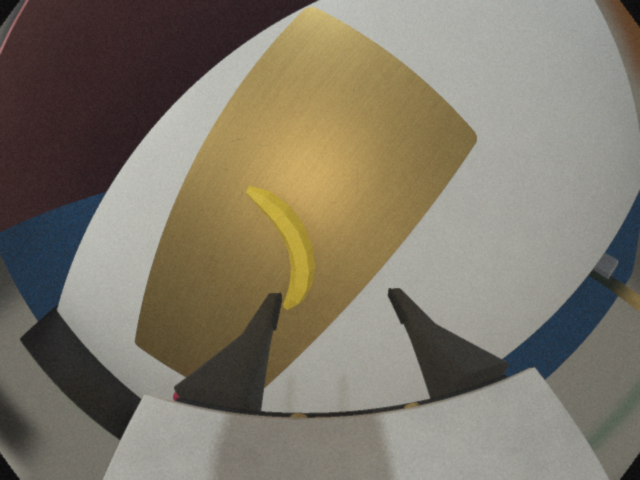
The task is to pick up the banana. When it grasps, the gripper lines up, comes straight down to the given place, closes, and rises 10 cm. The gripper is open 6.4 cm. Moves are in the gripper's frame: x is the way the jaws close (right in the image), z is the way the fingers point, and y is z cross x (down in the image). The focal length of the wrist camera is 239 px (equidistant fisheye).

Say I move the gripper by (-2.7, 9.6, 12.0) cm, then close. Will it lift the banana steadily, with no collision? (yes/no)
no

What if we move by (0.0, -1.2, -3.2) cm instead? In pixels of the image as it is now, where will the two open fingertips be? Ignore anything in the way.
(271, 312) and (407, 305)

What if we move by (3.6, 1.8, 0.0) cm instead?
(341, 318) and (433, 309)
